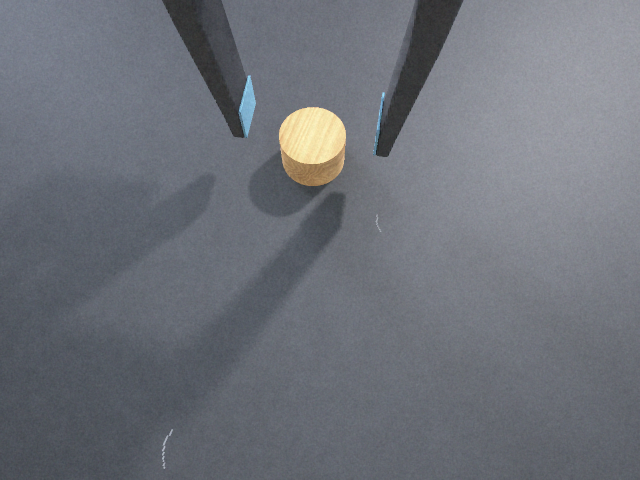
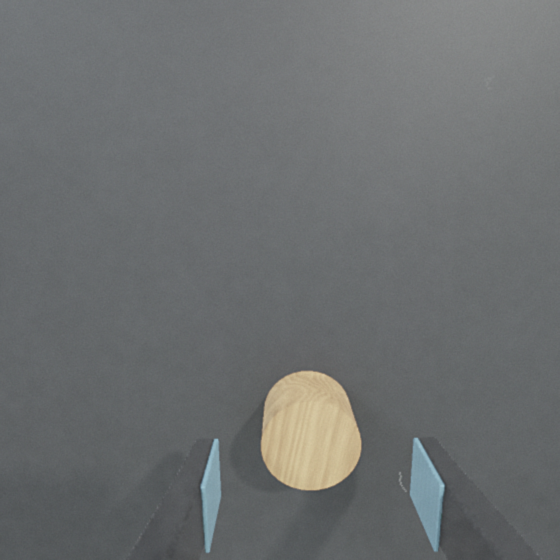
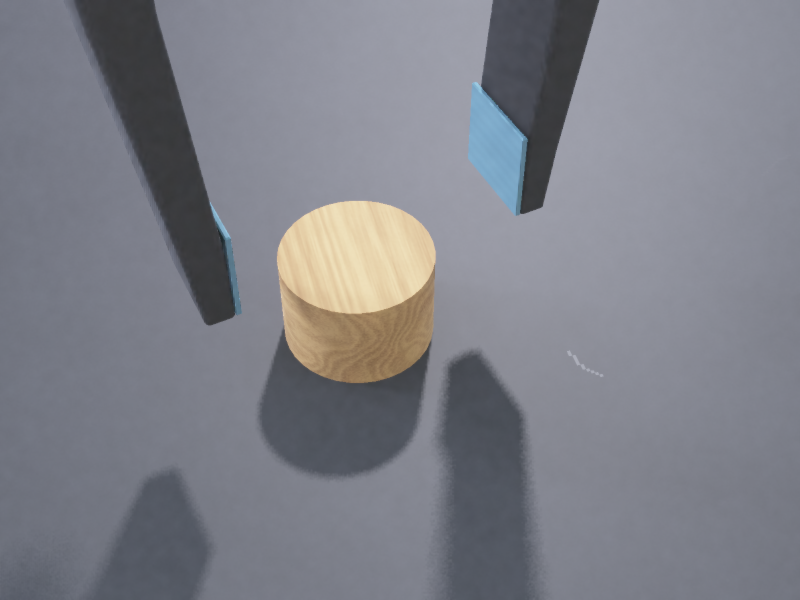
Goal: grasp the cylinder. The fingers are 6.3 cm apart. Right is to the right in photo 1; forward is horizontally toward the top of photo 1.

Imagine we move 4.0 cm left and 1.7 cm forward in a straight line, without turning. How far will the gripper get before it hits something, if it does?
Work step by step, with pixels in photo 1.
Path of the gripper's tip: (313, 128) to (235, 101)
Height above the table: 3.1 cm to 3.1 cm
Nothing is in the way.
Answer: All the way
